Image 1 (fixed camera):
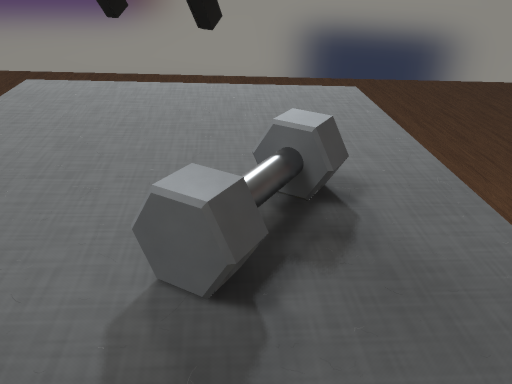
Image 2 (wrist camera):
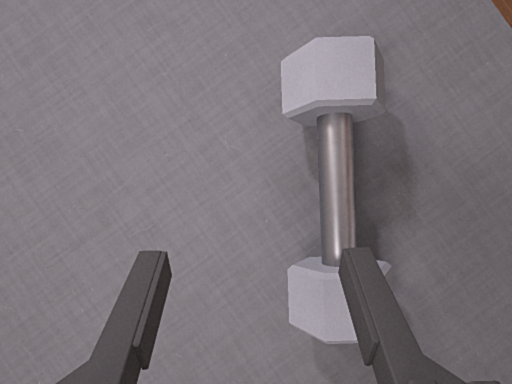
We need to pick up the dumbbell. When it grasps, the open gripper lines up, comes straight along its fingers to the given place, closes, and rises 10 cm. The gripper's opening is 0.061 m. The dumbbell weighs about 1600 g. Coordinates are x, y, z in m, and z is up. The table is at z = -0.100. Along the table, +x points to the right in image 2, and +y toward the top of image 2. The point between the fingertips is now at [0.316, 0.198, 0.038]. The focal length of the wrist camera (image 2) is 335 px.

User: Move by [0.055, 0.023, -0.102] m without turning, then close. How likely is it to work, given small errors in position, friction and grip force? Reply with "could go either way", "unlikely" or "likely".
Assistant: could go either way
